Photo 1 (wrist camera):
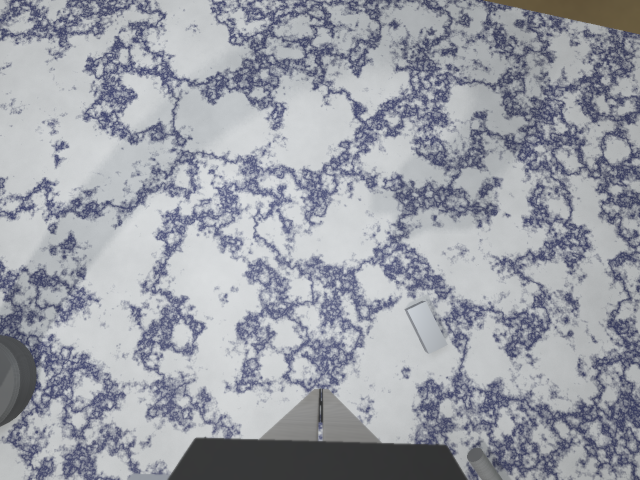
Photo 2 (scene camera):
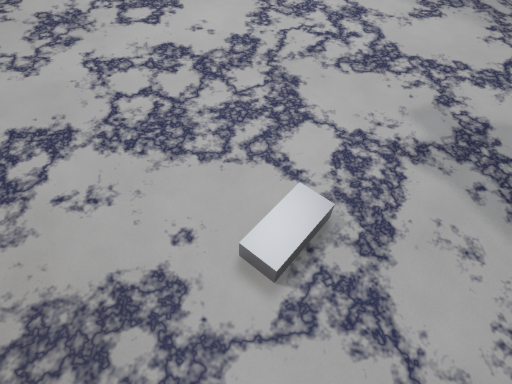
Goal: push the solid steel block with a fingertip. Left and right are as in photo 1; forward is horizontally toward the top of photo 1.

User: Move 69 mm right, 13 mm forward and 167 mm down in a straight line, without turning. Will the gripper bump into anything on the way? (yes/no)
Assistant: yes
